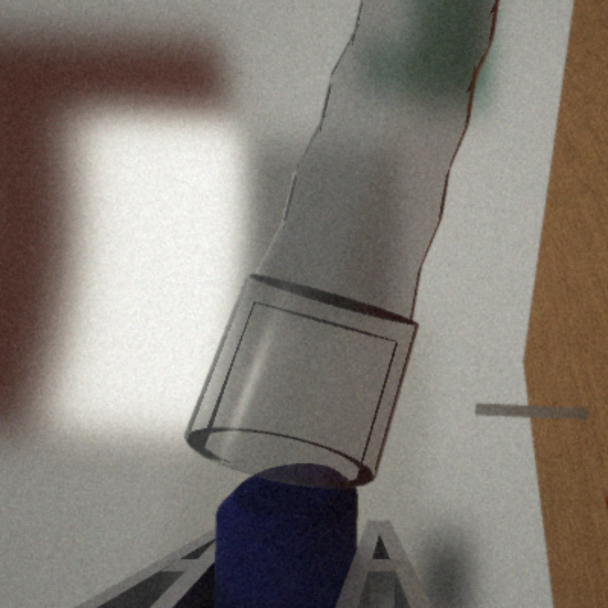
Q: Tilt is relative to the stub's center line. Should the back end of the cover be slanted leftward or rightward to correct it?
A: It should be slanted leftward.

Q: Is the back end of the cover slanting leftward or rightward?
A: It slants rightward.

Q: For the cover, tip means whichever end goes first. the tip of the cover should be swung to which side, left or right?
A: right

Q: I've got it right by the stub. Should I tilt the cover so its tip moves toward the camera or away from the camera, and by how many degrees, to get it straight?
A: Tip away from the camera, 9°

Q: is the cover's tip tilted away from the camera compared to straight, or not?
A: no

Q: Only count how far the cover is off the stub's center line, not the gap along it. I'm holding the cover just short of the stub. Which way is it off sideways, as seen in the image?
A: Left.

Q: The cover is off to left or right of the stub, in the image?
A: Left

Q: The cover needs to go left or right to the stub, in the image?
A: Right

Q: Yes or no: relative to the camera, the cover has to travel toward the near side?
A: No

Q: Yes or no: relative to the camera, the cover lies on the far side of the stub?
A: No
